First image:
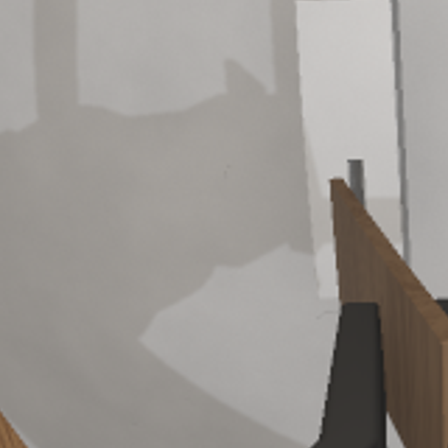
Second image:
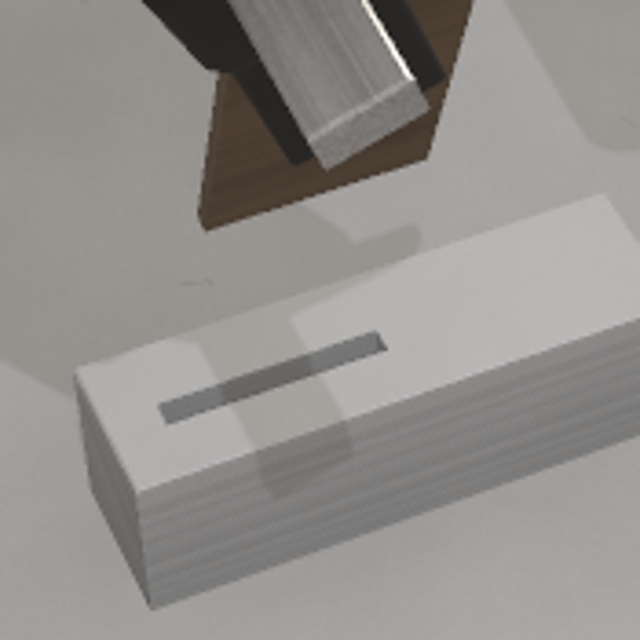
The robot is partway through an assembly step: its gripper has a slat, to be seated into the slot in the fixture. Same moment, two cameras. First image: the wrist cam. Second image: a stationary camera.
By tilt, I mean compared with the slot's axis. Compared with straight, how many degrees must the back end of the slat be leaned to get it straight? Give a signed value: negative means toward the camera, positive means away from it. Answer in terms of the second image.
+20°
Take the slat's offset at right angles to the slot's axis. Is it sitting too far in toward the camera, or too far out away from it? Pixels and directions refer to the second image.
Too far out away from it
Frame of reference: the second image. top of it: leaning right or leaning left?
right
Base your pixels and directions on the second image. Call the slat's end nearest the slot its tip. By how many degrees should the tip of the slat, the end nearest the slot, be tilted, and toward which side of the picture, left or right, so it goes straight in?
7° to the right
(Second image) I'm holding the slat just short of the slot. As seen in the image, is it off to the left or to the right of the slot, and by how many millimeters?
To the right, 7.1 mm
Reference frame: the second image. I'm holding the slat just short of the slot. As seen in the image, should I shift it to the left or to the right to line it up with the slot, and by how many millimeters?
To the left, 7.1 mm
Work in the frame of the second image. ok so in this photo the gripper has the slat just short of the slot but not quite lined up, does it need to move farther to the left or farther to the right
farther to the left
